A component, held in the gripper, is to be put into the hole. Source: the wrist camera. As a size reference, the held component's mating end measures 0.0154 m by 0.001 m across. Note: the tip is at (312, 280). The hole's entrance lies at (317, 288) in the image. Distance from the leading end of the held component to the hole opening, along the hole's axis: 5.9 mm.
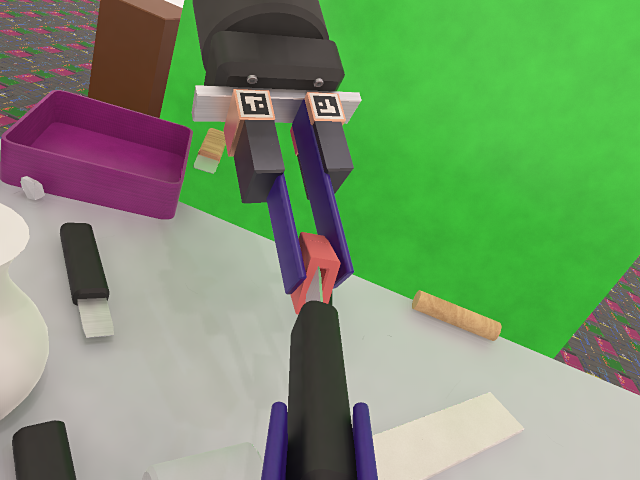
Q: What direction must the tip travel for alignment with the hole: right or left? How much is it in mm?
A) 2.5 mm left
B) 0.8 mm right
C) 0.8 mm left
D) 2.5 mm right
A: B
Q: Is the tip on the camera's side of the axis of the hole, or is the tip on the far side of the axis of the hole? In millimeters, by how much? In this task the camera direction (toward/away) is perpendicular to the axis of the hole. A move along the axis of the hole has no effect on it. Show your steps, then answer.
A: Tip at (312, 280), hole at (317, 288)
Gap along the axis ≈ 5.9 mm
Pushed straight in, it lands at (310, 274)
Its miss has a component of 16.1 px towards the camera
Scale that way ≈ 2.05 px/mm
Offset = 16.1 / 2.05 = 7.9 mm
Answer: Camera's side, 7.9 mm
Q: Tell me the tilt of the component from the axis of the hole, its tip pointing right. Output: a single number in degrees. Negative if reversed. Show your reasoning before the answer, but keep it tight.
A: Tip at (312, 280)
50 mm back along its center line: (315, 357)
If it were straight, that would be at (340, 353)
The difference has a component of 24.9 px left
At about 3.19 px/mm, that's 24.9 / 3.19 = 7.8 mm
Its rear end leans asin(7.8 / 50) = 9° that way, so its tip points right
Answer: 9
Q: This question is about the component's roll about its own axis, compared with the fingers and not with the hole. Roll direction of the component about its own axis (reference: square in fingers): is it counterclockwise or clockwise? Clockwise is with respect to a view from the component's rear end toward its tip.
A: Clockwise
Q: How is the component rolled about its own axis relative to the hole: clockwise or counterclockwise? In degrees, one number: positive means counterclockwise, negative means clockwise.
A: -5
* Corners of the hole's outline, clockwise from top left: (319, 269), (327, 270), (316, 306), (308, 305)
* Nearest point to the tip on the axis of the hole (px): (320, 295)
